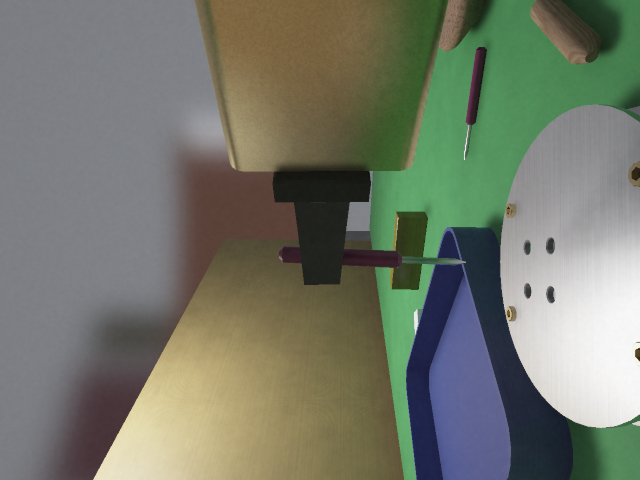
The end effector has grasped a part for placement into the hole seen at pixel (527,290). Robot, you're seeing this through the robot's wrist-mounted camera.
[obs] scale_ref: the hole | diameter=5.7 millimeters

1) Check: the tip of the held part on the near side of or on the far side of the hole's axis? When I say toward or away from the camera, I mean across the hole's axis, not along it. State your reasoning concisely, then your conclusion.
Leading end at (465, 262), hole at (527, 290)
Gap along the axis ≈ 25.6 mm
Pushed straight in, it lands at (530, 263)
Its miss has a component of 3.9 px to the near side
Scale that way ≈ 1.19 px/mm
Offset = 3.9 / 1.19 = 3.3 mm
Final answer: Near side
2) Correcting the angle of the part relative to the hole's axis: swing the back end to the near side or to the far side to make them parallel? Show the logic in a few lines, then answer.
If it were straight, the part would be seen about 72° from end-on
It's seen about 75° from end-on
Its back end leans 75 - 72 = 3° to the far side, so its leading end points to the near side
Final answer: Near side
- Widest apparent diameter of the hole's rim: 14 px
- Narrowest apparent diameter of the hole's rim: 7 px
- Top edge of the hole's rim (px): (527, 283)
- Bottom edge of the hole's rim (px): (527, 297)
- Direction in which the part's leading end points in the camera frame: [1.00, 0.04, -0.09]
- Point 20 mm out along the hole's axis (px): (477, 289)
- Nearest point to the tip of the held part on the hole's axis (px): (463, 289)
